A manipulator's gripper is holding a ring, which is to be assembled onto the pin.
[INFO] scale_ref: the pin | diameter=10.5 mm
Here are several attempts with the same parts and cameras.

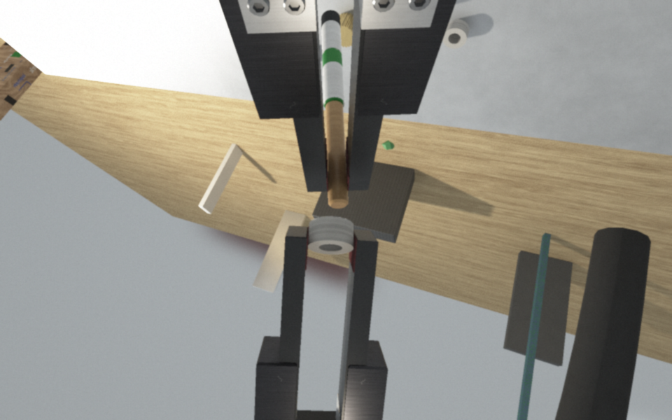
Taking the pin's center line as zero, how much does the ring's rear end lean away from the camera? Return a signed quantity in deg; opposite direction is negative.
-0.6
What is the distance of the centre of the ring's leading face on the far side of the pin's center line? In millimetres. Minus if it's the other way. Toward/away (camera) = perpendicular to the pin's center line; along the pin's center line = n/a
2.0
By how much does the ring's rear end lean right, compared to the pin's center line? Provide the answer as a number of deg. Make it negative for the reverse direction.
-3.6
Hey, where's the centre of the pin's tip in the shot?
[338, 205]
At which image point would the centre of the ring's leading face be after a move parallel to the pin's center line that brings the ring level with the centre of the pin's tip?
[330, 207]

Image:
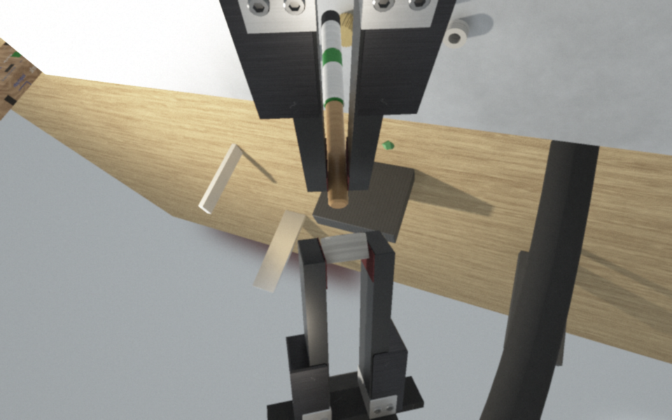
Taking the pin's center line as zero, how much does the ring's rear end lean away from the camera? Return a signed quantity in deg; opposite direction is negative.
15.4
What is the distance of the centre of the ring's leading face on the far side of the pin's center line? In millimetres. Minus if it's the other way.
0.1
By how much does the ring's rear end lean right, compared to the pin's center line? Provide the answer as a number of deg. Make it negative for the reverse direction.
5.3
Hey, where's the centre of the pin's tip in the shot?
[338, 205]
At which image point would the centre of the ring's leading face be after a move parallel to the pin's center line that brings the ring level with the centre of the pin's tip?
[341, 205]

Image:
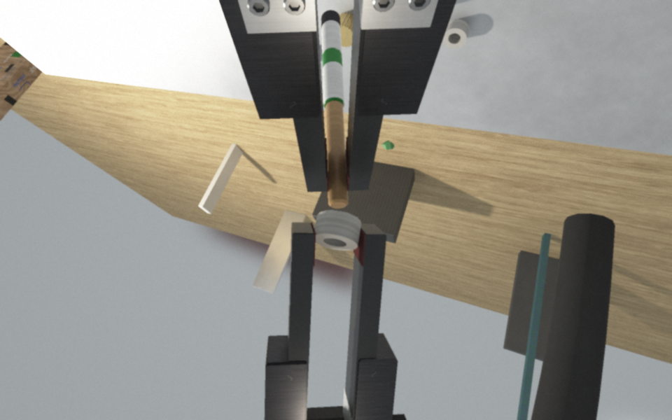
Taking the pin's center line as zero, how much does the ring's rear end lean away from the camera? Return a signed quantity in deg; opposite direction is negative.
-0.7
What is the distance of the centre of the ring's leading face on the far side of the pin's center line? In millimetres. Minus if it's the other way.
-0.2
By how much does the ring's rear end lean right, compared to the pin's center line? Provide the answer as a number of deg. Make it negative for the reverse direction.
-12.3
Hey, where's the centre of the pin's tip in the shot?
[338, 205]
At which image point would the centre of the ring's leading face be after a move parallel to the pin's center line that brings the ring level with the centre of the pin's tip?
[338, 205]

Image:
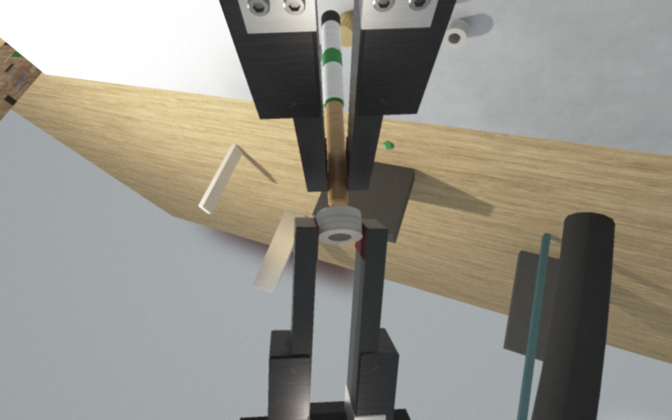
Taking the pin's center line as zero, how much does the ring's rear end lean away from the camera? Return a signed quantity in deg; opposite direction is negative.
0.0
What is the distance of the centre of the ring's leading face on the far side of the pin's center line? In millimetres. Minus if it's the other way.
0.0
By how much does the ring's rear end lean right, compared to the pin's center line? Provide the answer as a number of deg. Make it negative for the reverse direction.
0.0
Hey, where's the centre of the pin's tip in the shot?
[338, 205]
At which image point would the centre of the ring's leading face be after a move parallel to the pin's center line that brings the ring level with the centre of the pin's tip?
[338, 205]

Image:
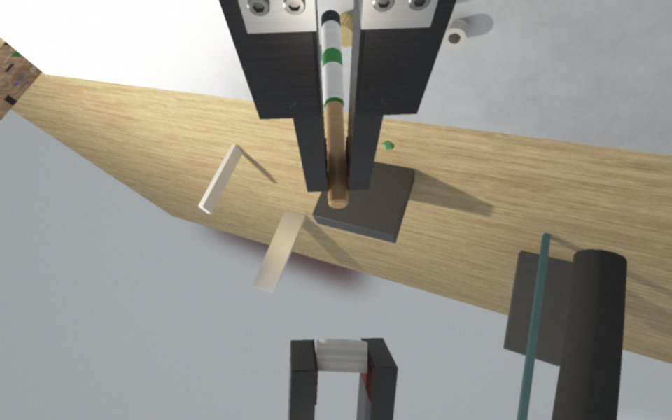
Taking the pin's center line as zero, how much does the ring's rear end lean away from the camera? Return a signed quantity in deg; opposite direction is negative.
-1.0
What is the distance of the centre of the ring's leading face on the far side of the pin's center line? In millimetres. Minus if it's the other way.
2.9
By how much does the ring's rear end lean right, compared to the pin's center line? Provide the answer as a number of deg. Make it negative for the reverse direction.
-4.1
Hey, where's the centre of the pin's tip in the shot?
[338, 205]
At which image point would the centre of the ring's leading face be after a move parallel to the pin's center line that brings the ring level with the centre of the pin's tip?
[336, 207]

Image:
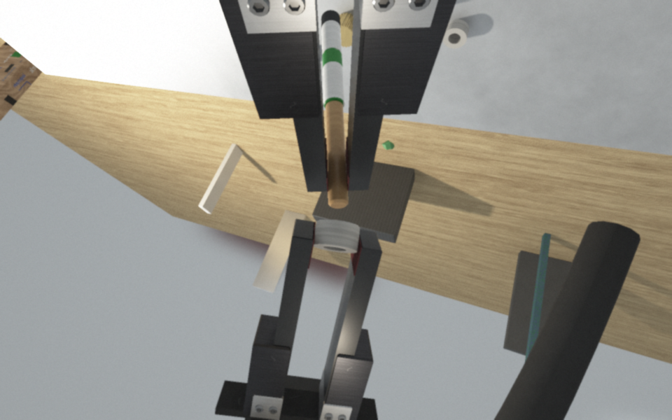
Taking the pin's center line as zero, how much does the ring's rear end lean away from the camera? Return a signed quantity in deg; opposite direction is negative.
8.9
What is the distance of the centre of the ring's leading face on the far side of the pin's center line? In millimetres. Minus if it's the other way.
3.2
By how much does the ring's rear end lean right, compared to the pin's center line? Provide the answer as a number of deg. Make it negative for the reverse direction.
-10.3
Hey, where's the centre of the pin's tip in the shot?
[338, 205]
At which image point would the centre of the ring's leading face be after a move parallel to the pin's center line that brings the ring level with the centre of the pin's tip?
[337, 207]

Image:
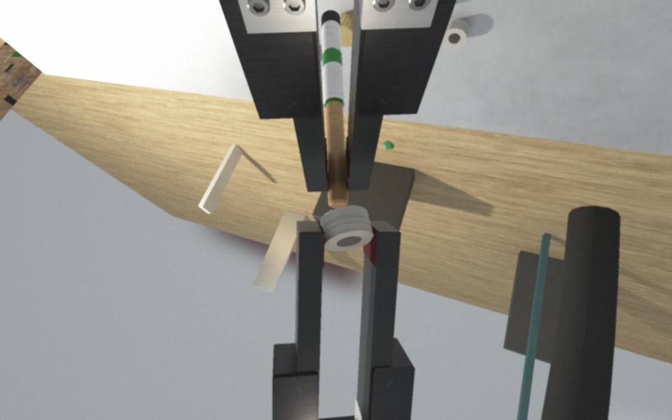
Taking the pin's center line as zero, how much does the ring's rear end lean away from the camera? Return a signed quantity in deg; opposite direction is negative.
-3.0
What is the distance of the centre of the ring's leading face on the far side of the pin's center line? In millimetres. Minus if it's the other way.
-13.5
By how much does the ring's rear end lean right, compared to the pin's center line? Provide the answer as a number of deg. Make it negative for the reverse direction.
9.4
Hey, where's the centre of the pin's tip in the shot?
[338, 205]
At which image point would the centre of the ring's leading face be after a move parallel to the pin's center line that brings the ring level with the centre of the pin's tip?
[342, 193]

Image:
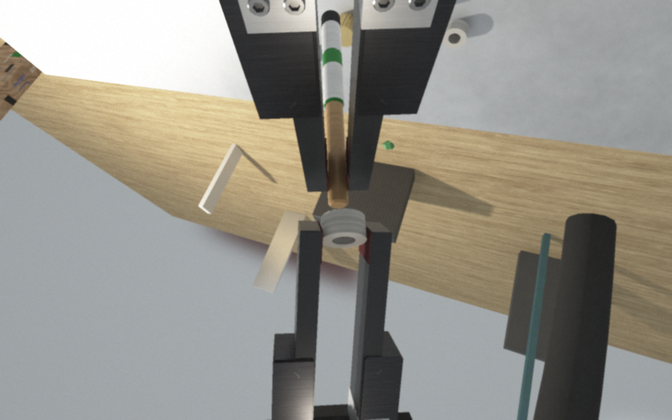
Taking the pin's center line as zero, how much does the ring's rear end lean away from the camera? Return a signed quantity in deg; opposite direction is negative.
-1.5
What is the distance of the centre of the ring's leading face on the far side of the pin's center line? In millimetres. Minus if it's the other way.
0.3
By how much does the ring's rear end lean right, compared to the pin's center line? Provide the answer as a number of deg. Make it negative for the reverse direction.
0.3
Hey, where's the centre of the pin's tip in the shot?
[338, 205]
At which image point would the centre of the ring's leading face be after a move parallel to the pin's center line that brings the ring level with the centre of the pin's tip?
[342, 205]
